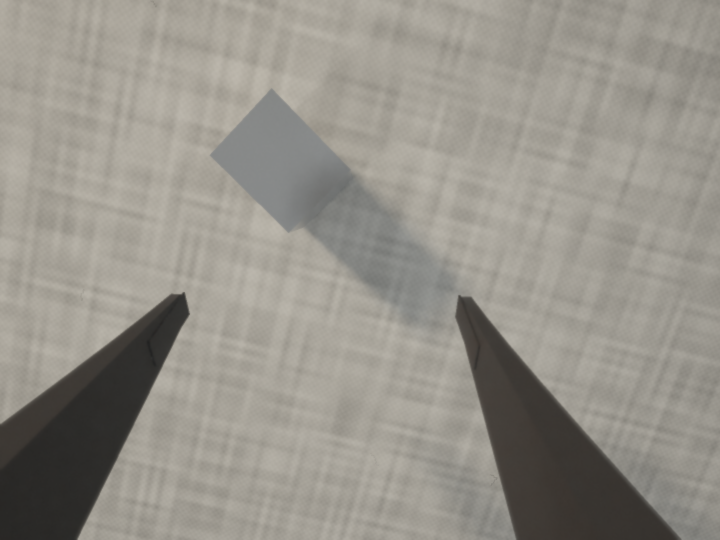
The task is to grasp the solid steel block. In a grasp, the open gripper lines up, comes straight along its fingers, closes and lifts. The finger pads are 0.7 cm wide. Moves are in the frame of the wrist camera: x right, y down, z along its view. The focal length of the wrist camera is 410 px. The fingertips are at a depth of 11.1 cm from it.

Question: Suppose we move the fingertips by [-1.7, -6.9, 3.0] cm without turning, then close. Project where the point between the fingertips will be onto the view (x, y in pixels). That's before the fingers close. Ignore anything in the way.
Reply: [280, 96]

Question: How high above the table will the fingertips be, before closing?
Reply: 1.8 cm

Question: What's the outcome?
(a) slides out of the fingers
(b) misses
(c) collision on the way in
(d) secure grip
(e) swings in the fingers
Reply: a
